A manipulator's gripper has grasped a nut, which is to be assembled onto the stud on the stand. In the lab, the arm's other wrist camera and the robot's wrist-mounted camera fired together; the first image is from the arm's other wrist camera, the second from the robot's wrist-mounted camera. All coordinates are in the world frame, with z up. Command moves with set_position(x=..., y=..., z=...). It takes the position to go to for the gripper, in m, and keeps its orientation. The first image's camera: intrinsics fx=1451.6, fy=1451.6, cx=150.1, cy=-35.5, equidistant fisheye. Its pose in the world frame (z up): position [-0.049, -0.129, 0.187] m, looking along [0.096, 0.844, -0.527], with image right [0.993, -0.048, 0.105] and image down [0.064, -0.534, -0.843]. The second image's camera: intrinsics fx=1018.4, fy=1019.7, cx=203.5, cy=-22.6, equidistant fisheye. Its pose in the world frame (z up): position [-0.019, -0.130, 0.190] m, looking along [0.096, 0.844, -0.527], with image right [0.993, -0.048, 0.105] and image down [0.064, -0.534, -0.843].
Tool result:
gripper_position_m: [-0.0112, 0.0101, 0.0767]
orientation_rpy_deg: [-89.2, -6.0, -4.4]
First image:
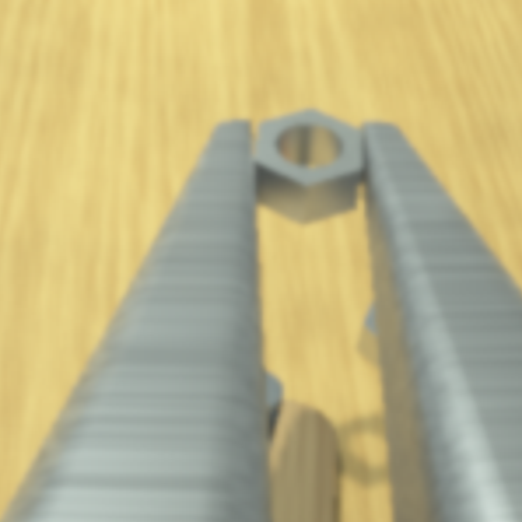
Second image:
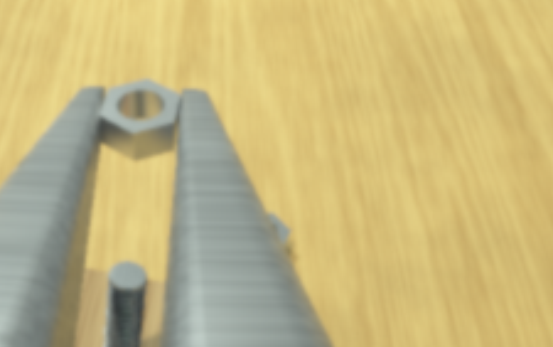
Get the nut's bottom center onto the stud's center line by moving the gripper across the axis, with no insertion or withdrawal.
set_position(x=-0.0116, y=0.0096, z=0.0767)
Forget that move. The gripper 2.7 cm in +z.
set_position(x=-0.0112, y=0.0101, z=0.1037)
